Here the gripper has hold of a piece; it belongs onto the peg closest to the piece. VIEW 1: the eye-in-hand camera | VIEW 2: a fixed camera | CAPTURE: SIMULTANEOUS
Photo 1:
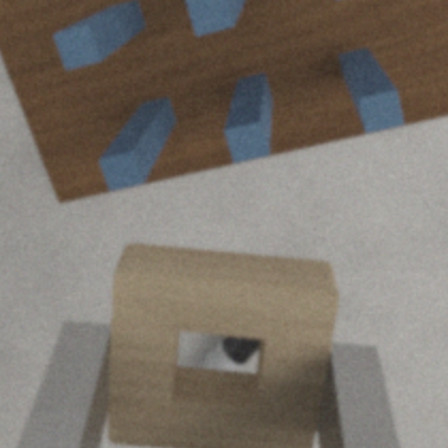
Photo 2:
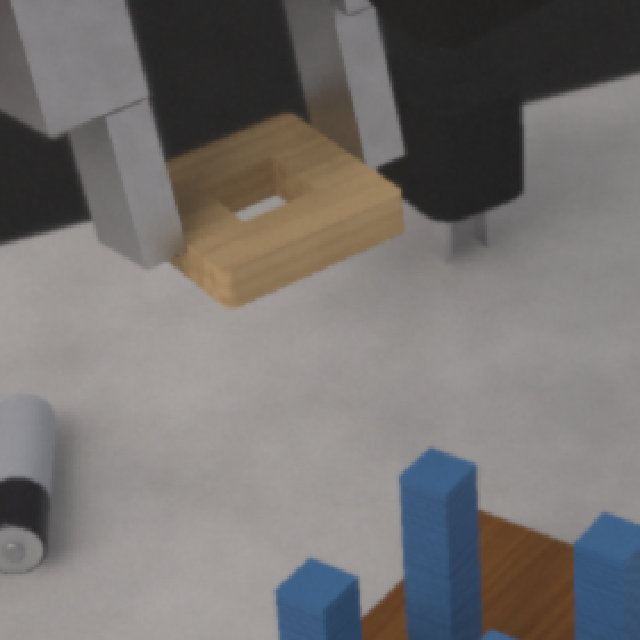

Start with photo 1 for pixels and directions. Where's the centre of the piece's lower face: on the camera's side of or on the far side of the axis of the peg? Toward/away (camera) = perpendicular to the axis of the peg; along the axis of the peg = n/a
far side
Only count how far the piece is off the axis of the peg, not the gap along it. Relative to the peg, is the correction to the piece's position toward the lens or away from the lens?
Toward the lens
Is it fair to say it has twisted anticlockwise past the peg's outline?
No
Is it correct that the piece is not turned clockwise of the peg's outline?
No
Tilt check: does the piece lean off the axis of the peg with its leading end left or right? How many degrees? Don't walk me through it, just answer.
left, 3 deg
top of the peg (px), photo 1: (246, 143)
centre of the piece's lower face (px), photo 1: (220, 337)
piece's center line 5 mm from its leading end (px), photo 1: (218, 357)
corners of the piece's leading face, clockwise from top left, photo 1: (123, 240), (333, 260), (306, 423), (117, 406)
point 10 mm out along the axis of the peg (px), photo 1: (244, 156)
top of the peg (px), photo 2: (316, 583)
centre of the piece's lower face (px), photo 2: (263, 227)
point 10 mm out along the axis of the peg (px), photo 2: (313, 541)
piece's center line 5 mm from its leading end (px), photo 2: (259, 203)
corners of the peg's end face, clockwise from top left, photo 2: (274, 589), (310, 557), (358, 576), (323, 609)
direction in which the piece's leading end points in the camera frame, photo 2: [0.02, 0.80, 0.60]
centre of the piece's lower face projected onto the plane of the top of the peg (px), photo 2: (291, 561)
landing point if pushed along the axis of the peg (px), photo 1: (244, 168)
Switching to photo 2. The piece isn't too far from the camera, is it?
Yes, it is.
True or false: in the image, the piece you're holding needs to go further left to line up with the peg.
False
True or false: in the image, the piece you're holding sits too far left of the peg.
True
